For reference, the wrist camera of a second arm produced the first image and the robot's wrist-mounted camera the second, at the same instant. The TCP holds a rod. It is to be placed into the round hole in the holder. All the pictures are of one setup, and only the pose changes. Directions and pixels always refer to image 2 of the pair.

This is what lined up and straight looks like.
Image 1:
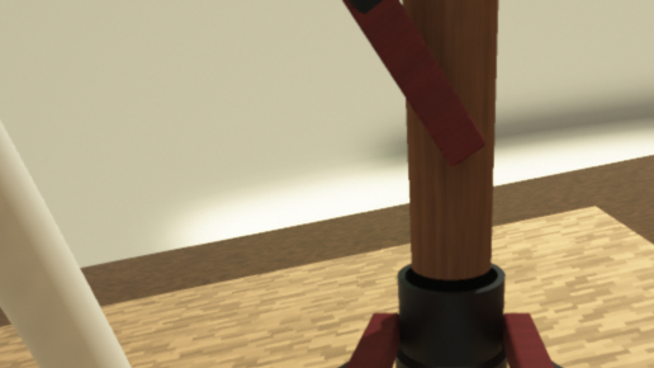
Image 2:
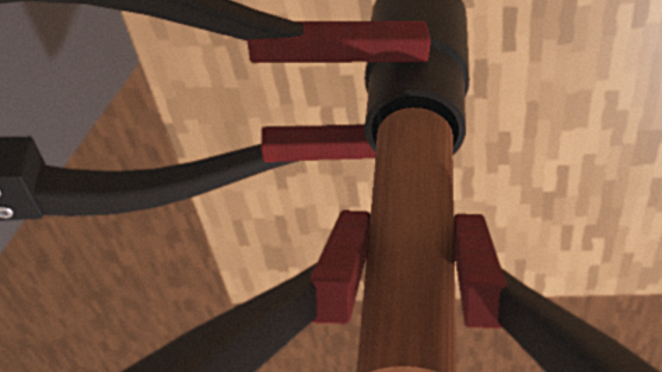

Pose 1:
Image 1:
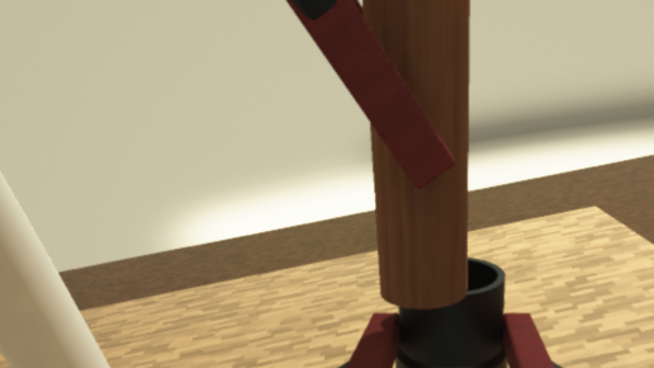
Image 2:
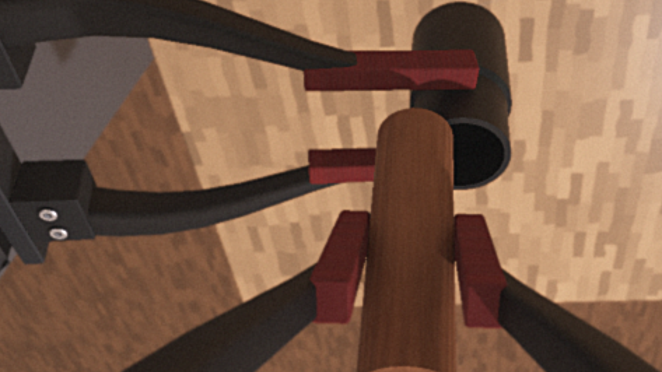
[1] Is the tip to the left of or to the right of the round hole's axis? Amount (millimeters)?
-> left, 12 mm

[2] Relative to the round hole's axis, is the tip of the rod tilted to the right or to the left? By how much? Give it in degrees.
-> 0 degrees

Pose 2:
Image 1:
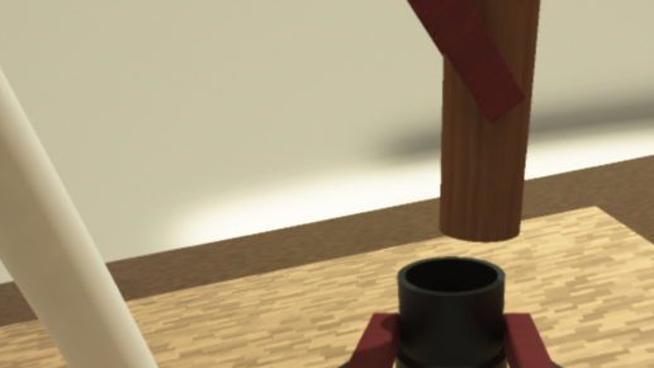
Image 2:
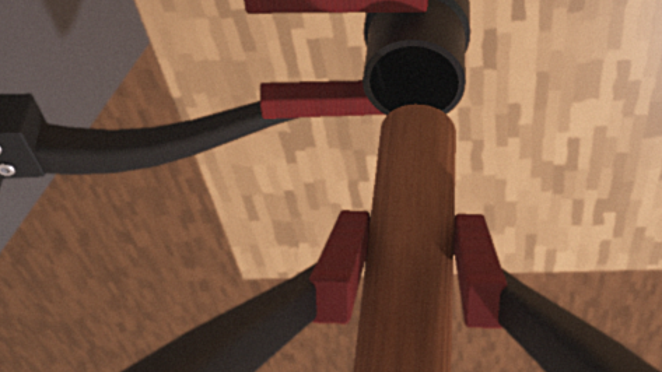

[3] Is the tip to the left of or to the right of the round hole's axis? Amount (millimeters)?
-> right, 2 mm

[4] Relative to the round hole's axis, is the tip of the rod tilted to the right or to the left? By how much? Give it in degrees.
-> right, 1 degree

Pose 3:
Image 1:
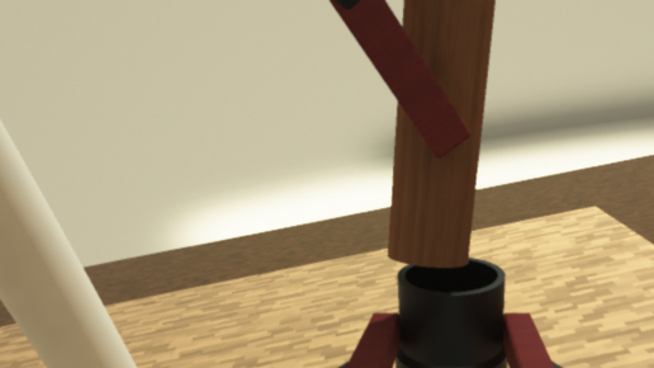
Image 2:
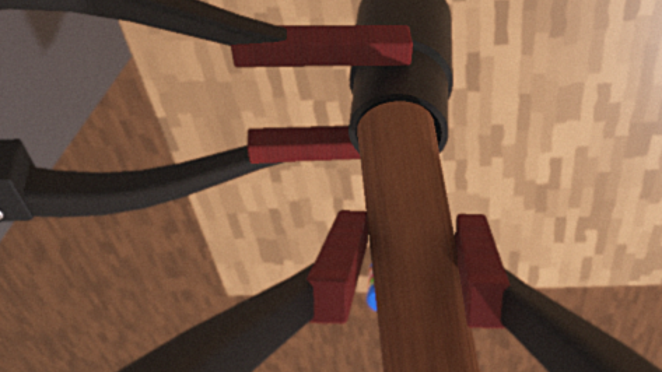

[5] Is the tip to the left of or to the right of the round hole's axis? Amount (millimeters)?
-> left, 1 mm

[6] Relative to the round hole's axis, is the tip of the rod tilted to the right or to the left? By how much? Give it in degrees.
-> left, 9 degrees

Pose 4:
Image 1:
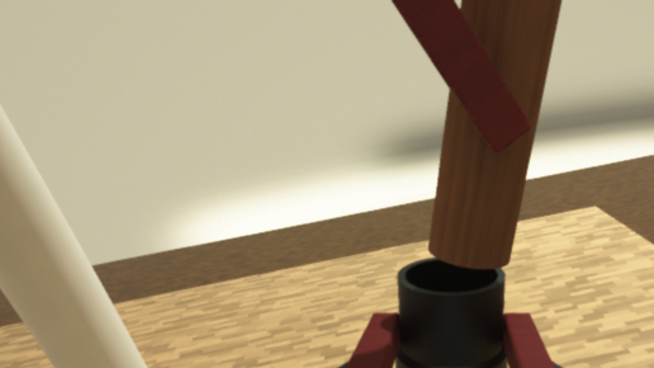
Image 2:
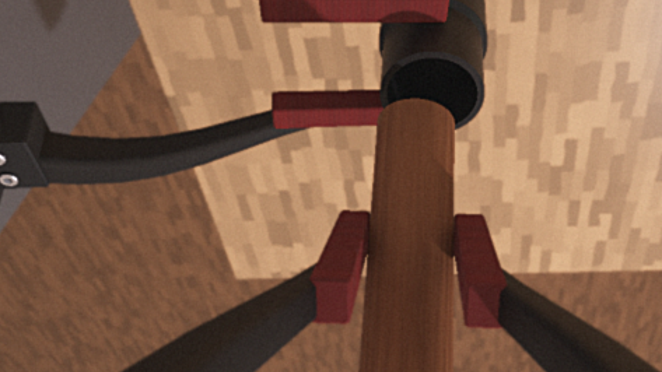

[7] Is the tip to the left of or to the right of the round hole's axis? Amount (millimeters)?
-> left, 4 mm

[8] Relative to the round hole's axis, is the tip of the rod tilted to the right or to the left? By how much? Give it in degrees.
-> 0 degrees

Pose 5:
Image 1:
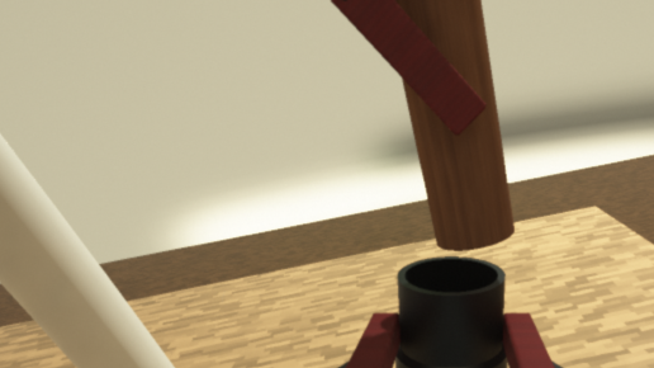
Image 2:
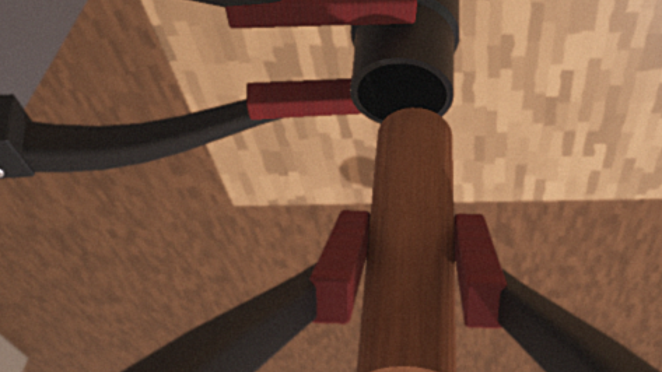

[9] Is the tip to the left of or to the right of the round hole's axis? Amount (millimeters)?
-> right, 4 mm
